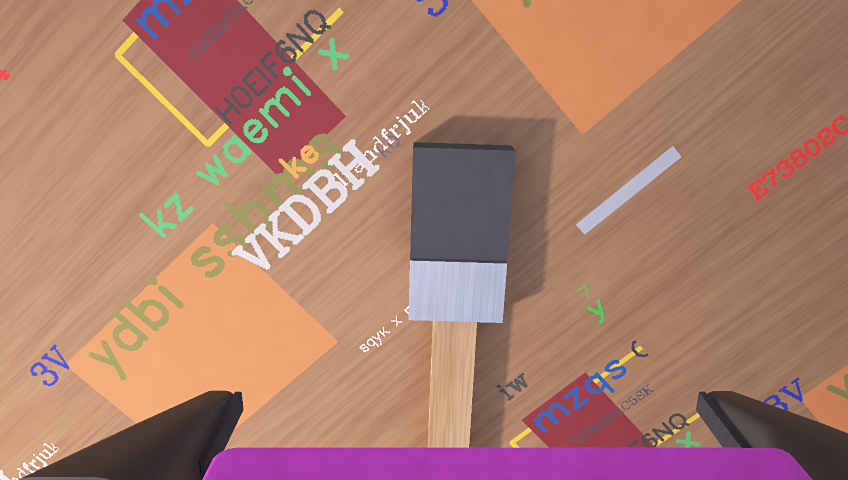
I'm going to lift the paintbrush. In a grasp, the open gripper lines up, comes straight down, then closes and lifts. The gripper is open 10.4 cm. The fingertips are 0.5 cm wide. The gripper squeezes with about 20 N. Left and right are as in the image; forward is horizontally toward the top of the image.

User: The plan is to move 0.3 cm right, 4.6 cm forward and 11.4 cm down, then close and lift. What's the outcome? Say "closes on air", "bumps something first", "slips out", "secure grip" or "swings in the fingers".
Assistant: closes on air

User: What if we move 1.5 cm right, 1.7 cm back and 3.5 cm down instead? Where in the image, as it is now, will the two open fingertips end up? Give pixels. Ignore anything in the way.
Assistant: (333, 382) and (690, 382)

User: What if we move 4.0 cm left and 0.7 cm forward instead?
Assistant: (63, 371) and (523, 371)

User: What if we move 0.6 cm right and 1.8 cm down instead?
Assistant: (286, 360) and (691, 360)

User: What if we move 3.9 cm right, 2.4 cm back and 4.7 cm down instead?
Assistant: (417, 383) and (749, 383)

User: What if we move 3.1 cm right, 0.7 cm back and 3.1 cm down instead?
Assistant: (387, 361) and (758, 361)

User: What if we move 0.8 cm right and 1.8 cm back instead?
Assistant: (285, 465) and (721, 465)

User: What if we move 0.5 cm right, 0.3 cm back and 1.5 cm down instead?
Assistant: (280, 377) and (690, 377)
